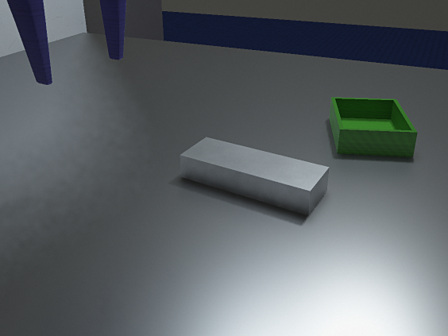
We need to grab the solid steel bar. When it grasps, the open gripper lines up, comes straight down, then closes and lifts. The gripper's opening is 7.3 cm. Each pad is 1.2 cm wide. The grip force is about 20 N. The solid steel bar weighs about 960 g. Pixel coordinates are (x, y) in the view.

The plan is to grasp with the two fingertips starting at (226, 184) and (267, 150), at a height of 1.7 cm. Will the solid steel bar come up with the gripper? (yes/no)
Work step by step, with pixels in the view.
Way in: clear.
The fingers overlap it by 0.6 cm from their tips.
Width at the pads: 4.4 cm
Once gripped, the pads press on it head-on.
Weight: about 960 g
Center of mass: (251, 172), 0.3 cm horizontally from the middle of where it's gripped
The pads can hold that.
Answer: yes
